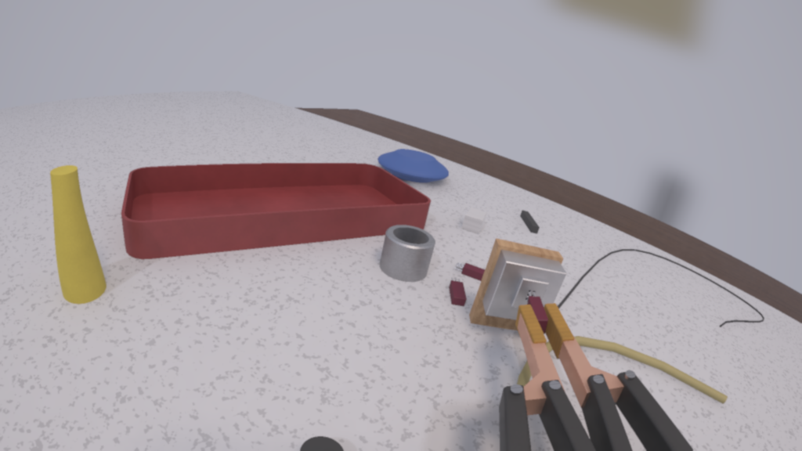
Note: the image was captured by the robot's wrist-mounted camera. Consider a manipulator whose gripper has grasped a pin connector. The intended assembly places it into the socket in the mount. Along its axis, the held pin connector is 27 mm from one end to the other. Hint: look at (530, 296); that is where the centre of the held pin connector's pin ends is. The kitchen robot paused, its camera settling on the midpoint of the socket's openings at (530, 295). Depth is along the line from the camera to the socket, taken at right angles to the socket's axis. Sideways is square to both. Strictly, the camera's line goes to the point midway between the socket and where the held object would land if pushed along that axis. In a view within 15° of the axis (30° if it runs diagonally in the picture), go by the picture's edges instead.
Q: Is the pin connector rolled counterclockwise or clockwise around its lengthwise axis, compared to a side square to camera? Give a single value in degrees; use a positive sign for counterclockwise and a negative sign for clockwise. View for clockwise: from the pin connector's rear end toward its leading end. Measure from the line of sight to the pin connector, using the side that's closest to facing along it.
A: -24

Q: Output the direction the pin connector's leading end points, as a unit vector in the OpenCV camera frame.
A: [0.12, -0.37, 0.92]

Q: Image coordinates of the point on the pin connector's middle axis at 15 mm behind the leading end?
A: (536, 312)

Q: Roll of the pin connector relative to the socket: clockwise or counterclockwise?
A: counterclockwise

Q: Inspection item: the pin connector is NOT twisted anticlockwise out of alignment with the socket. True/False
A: False

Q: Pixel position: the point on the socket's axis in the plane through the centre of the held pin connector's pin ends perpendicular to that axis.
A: (530, 296)

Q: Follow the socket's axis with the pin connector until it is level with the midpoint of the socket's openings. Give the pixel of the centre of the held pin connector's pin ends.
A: (530, 295)

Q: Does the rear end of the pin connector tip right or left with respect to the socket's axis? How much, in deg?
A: left, 3°
